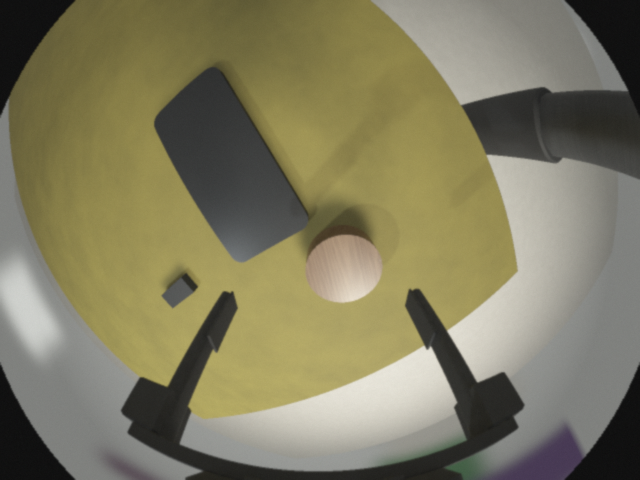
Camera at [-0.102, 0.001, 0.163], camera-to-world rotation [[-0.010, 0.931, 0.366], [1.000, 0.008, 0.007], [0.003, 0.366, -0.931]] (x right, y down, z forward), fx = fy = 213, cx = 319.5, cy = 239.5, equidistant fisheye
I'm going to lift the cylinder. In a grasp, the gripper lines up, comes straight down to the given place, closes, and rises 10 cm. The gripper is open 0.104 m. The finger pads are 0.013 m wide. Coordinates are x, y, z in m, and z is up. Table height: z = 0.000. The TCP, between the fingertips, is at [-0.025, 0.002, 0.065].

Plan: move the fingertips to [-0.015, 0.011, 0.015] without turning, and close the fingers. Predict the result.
It's held firmly, and lifts cleanly.

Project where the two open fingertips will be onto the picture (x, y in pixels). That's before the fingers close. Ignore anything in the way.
[268, 274] and [393, 271]

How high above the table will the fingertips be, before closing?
0.015 m

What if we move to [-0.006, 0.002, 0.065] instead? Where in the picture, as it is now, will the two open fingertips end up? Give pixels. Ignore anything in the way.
[241, 321] and [400, 319]

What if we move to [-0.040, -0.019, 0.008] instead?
[232, 242] and [359, 240]

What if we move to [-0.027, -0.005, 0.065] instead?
[224, 296] and [396, 295]
